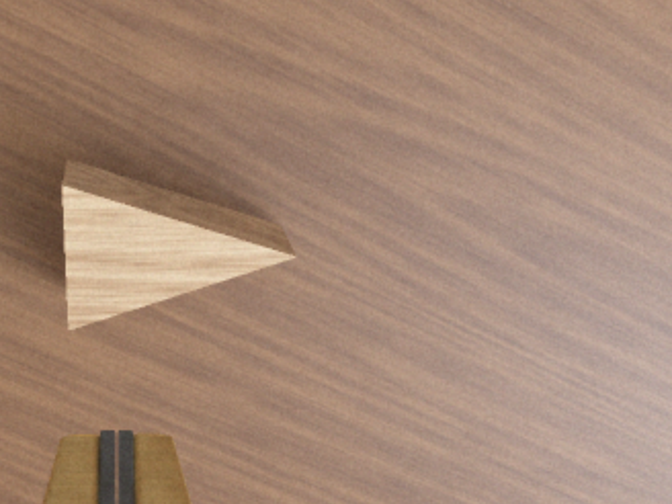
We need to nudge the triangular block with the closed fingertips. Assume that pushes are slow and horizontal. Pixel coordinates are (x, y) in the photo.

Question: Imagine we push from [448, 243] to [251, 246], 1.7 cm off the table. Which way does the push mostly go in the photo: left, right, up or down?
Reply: left

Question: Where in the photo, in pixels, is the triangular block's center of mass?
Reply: [141, 242]

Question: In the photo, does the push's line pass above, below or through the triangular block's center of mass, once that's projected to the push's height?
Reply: Through it

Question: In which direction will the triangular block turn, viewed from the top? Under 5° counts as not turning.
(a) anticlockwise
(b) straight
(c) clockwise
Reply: b
